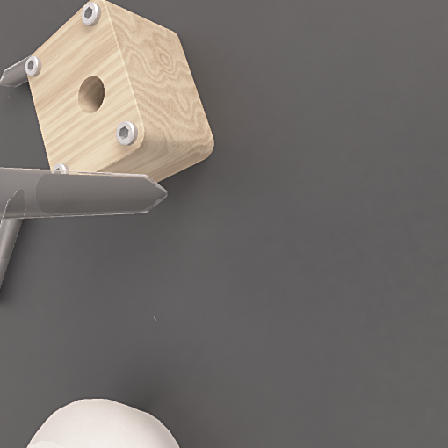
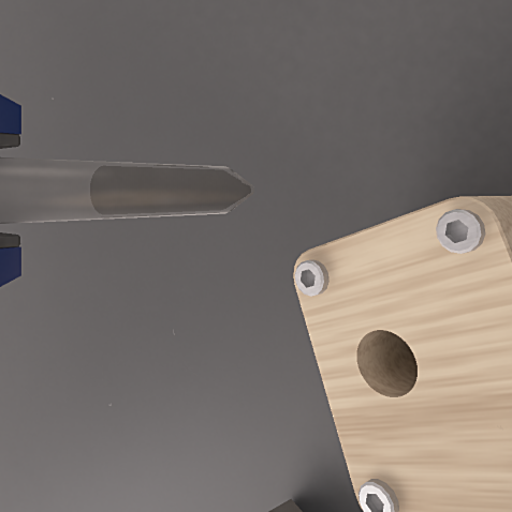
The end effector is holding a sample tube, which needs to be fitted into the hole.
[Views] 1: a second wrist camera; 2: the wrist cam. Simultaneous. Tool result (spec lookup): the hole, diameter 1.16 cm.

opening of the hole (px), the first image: (91, 94)
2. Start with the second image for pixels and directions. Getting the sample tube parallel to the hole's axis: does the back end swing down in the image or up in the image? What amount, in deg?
0.7° up
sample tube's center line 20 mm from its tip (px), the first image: (109, 193)
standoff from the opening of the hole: 3 mm
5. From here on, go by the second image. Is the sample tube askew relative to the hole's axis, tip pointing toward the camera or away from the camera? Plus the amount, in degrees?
2.5° away
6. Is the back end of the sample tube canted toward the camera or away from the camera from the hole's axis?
toward
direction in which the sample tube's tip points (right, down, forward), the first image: [0.70, 0.00, 0.71]
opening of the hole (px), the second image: (385, 363)
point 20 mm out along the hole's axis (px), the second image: (317, 390)
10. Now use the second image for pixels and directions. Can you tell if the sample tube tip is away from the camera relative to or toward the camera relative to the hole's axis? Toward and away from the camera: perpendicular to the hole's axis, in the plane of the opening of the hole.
away
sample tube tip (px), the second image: (250, 189)
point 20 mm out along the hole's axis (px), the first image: (39, 83)
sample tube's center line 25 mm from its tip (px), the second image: (160, 190)
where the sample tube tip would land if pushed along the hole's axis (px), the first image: (170, 193)
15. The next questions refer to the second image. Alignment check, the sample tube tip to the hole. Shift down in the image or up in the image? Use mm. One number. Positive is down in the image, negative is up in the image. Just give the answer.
+36
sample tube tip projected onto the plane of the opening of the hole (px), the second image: (259, 189)
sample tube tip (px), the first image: (163, 193)
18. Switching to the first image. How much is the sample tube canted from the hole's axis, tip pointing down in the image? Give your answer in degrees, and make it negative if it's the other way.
-0.3
